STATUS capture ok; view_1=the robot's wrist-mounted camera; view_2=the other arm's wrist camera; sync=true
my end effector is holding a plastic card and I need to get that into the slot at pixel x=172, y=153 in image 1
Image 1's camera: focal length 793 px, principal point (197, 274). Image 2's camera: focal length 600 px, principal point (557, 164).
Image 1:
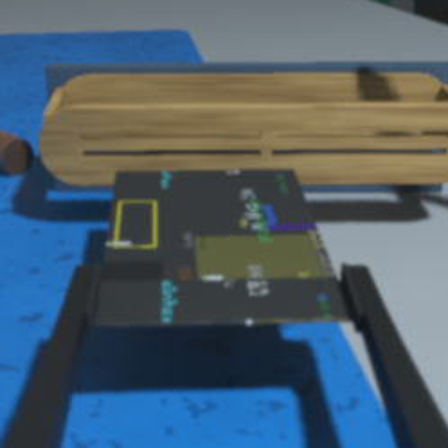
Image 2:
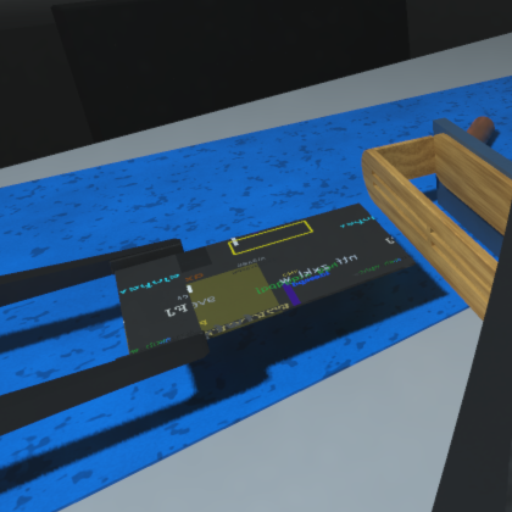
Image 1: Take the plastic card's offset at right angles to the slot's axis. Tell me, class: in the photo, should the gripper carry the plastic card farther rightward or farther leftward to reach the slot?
It should carry it farther leftward.
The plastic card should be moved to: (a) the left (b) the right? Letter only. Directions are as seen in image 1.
a
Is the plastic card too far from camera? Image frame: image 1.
Yes
